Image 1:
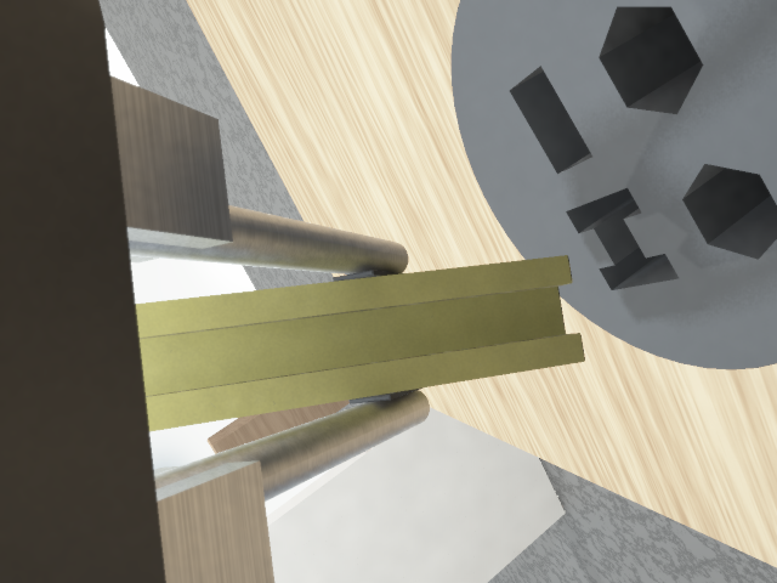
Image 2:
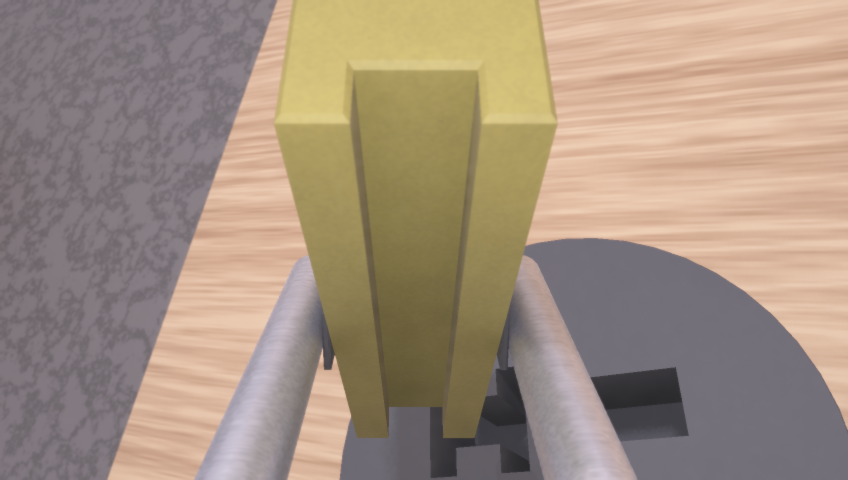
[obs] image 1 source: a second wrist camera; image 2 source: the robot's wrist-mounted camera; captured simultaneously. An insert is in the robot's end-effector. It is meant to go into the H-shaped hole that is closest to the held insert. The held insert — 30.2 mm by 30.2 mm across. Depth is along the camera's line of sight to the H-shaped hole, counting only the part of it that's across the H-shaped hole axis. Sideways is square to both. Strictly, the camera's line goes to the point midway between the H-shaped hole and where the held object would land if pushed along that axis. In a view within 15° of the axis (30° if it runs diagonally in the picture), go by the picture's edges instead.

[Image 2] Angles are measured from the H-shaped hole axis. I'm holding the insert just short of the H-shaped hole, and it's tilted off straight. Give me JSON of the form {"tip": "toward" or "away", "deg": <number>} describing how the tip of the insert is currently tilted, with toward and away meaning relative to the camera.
{"tip": "away", "deg": 19}
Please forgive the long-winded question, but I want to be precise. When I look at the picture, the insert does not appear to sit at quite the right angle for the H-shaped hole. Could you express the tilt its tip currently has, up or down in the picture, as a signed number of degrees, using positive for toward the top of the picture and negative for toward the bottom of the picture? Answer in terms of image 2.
-17°
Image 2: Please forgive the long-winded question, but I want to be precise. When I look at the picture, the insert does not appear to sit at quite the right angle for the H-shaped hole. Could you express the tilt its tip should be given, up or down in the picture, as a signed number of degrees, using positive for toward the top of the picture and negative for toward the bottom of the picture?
+17°
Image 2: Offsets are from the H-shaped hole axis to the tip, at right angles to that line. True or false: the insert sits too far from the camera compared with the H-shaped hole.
True
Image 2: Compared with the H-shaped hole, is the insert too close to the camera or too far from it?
Too far
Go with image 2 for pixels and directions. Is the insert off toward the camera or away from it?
away
